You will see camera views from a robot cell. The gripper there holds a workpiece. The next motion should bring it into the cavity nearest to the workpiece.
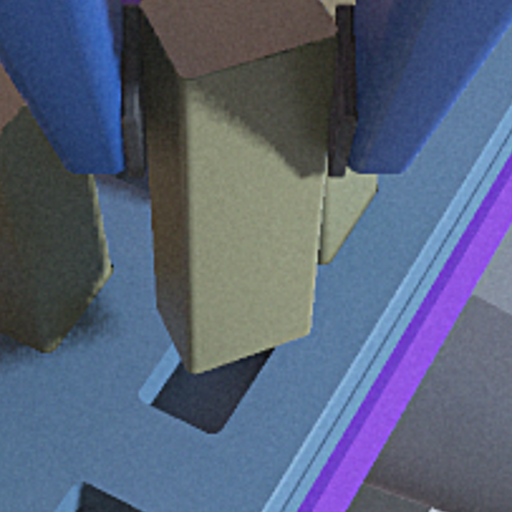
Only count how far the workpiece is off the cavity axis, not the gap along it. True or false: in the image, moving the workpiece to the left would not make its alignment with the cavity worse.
True

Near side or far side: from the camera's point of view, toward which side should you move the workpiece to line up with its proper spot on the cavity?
Far side

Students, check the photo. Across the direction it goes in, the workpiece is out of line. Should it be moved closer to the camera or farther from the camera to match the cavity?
Farther

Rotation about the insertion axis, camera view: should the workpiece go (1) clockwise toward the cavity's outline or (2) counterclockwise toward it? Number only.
2

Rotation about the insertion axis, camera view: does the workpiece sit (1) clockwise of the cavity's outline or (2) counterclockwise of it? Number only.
1

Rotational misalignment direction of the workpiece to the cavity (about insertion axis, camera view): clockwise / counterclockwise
clockwise

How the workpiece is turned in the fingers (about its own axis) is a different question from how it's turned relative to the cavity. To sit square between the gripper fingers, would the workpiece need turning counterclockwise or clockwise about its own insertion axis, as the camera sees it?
Clockwise

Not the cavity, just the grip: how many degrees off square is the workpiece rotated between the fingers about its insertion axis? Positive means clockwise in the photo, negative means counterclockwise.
-23°

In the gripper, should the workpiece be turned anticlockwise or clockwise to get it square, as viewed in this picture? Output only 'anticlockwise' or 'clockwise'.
clockwise

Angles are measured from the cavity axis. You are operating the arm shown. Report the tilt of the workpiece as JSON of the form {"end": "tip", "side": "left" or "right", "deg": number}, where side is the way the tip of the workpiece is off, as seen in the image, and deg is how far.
{"end": "tip", "side": "left", "deg": 3}

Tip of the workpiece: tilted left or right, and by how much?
Left by 3°
